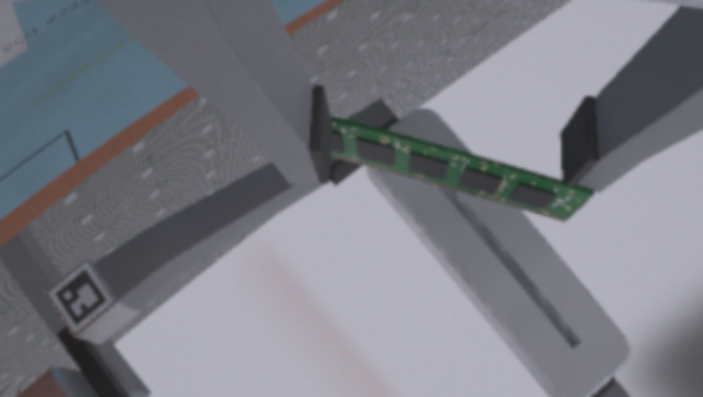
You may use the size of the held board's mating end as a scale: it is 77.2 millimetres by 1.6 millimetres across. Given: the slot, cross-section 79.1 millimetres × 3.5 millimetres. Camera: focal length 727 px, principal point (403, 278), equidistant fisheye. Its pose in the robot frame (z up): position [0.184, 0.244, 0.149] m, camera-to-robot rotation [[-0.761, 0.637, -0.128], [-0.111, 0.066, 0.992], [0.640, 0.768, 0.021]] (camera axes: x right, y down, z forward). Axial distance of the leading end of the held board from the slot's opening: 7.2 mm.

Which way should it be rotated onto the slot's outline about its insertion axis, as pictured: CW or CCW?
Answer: CW
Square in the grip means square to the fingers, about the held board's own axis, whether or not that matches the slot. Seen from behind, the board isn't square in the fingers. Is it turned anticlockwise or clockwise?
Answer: clockwise
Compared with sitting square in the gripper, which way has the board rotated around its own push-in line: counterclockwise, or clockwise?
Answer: It has rotated clockwise, by 15 degrees.
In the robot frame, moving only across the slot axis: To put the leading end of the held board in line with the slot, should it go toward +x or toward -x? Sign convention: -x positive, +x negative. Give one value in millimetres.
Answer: 3
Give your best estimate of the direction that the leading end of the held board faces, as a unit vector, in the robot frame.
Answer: [-0.02, 0.99, 0.12]
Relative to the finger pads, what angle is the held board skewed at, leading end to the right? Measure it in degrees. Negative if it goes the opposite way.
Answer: 0
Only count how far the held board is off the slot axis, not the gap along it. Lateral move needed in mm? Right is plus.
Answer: 16 mm
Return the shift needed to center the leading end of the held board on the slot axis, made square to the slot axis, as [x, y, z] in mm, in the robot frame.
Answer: [-2.7, -2.6, 22.0]
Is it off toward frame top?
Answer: Yes
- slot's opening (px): (490, 240)
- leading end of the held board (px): (435, 182)
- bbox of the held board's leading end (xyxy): [309, 145, 560, 221]
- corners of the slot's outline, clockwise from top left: (399, 141), (408, 134), (581, 341), (572, 349)
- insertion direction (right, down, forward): [-0.02, 0.14, 0.99]
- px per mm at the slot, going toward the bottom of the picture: 3.4
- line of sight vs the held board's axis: 16 degrees
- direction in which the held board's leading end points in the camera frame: [-0.02, 0.14, 0.99]
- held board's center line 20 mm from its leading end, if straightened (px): (439, 161)
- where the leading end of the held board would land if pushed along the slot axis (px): (433, 188)
